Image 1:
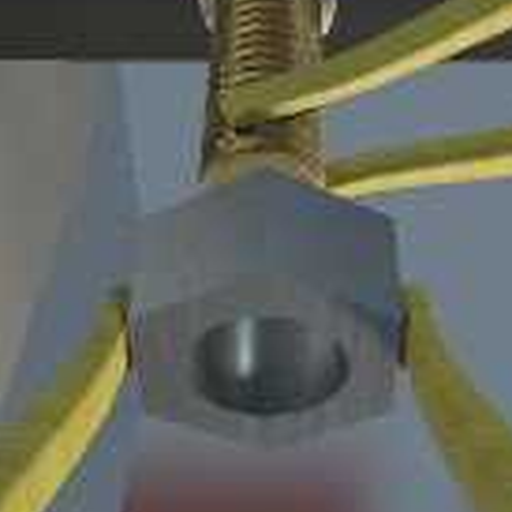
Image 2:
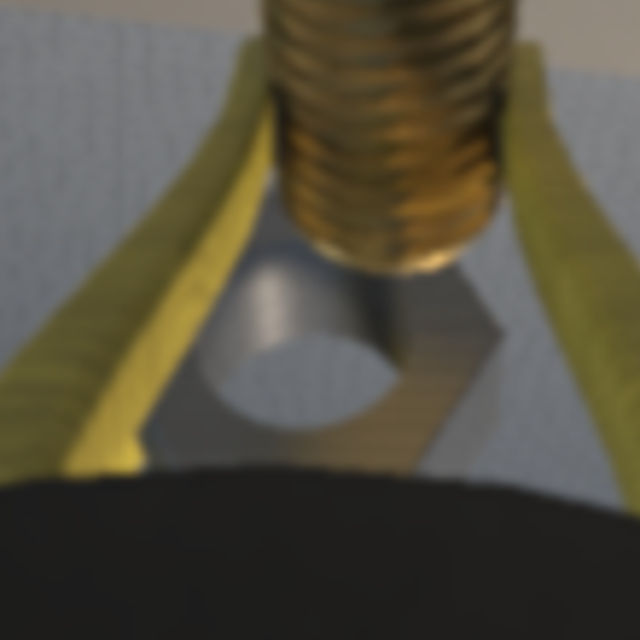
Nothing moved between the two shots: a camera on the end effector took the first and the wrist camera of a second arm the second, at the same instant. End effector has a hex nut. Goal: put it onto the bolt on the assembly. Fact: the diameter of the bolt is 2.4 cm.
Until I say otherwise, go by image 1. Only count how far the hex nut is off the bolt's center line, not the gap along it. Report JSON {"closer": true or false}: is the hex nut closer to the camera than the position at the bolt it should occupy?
{"closer": true}
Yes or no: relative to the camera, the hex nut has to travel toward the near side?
No
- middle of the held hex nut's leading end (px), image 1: (269, 265)
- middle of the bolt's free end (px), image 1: (262, 202)
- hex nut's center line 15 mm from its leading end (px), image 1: (267, 340)
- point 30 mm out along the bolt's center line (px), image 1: (258, 332)
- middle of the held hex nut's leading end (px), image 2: (305, 328)
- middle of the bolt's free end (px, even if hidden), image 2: (392, 179)
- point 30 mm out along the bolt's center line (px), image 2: (394, 342)
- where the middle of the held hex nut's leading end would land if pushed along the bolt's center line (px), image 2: (294, 193)
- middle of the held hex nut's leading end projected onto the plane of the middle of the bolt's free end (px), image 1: (272, 162)
